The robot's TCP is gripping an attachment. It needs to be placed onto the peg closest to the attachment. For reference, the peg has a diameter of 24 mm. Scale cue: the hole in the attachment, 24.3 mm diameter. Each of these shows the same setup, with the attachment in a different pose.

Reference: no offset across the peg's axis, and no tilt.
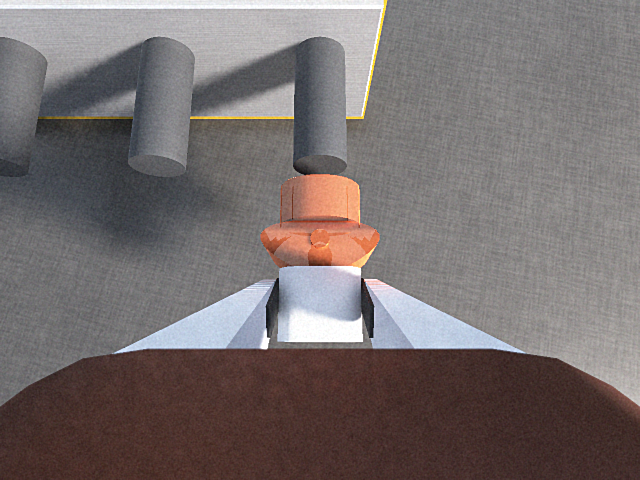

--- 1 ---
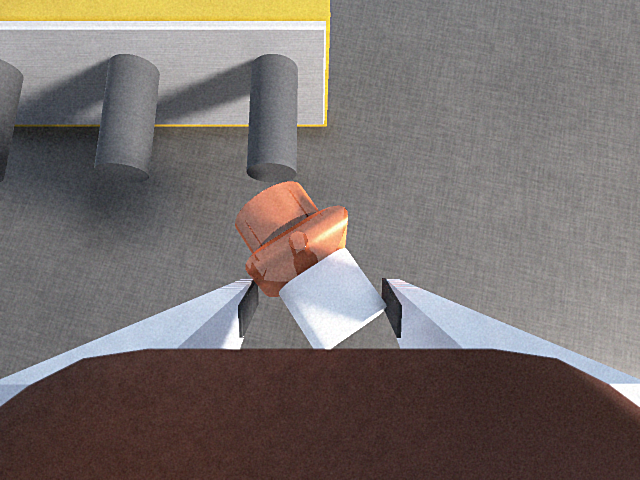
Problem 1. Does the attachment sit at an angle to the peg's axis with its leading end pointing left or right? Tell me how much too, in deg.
left, 32 degrees
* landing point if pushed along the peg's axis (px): (270, 163)

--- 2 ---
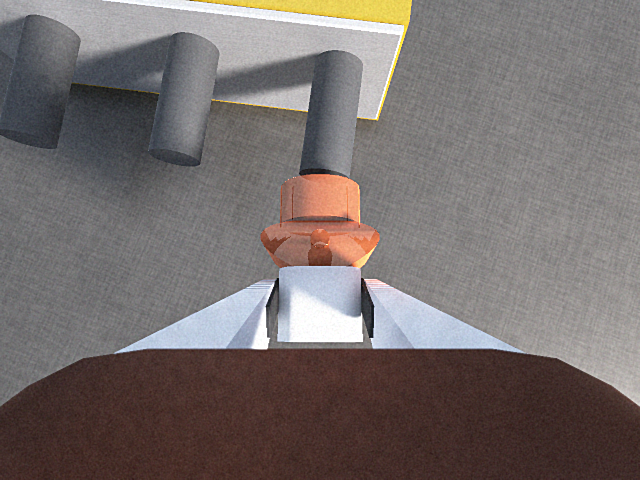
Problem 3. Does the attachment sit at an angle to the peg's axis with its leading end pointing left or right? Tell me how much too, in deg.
left, 7 degrees
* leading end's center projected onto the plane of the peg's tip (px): (322, 167)

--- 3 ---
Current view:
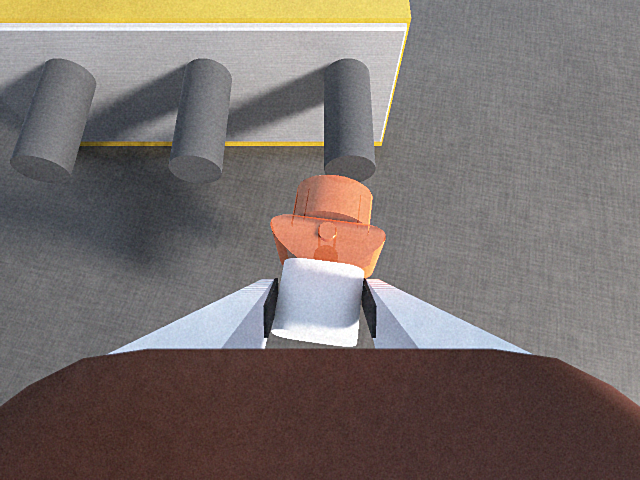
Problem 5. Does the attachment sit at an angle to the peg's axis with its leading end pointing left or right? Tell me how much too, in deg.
right, 8 degrees
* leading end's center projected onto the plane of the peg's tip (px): (334, 170)
